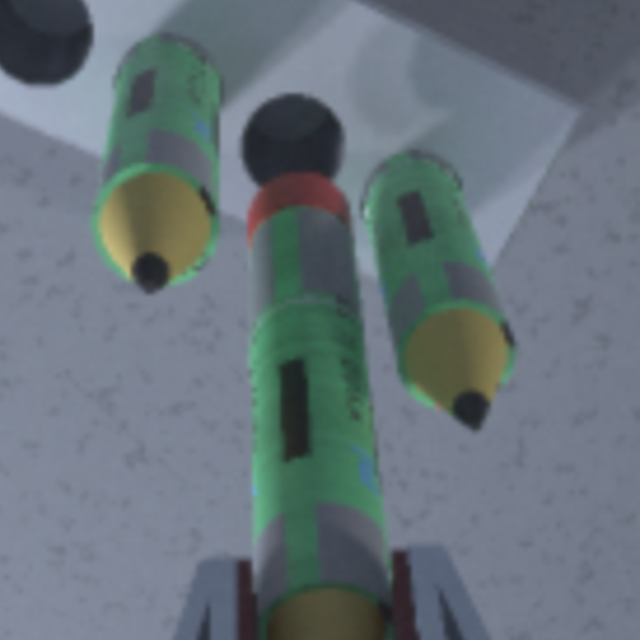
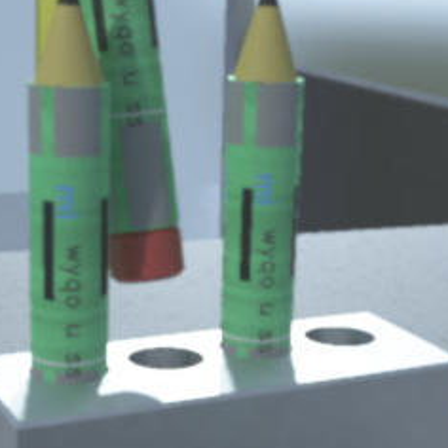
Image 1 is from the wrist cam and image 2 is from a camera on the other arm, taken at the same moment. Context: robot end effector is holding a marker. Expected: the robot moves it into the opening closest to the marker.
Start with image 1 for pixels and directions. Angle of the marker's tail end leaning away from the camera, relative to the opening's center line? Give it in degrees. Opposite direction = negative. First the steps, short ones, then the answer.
Leading end at (299, 216)
50 mm back along its center line: (315, 458)
If it were straight, that would be at (318, 386)
The difference has a component of 75.2 px further from the camera
At about 8.45 px/mm, that's 75.2 / 8.45 = 8.9 mm
Its tail end leans asin(8.9 / 50) = 10° that way, so its leading end points nearer to the camera
Answer: +10
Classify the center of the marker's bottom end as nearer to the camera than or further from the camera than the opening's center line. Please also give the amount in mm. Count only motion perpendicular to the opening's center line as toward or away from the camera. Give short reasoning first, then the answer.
Image 1: leading end at (299, 216), opening at (293, 147)
Image 2: leading end at (148, 277), opening at (166, 357)
Let g be the gap along the axis, d the offset away from image 1's camera, and s the offset to the right in image 1
s ≈ -0.2 mm
In image 1 it looks 8.5 mm out along the axis: 0.3 g + 0.95 d = 8.5
In image 2 it looks 14.4 mm out along the axis: 0.95 g + 0.18 d - 0.26 s = 14.4
Solving: g = 14.3 mm, d = 4.4 mm
Answer: further, 4.4 mm
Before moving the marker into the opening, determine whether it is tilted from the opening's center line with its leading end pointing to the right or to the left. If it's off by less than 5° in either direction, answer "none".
none
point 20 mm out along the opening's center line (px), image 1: (299, 198)
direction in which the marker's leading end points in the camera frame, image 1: [-0.03, -0.73, 0.68]
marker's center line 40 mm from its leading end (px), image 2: (122, 55)
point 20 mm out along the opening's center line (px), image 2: (167, 251)
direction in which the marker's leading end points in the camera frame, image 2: [0.11, 0.99, 0.13]
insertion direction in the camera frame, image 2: [-0.03, 0.97, 0.24]
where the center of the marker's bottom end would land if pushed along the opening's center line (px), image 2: (147, 353)
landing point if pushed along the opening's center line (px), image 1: (295, 179)
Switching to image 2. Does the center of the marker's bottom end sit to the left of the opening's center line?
yes
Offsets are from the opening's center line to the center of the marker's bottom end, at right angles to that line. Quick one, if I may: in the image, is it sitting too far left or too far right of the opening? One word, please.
left
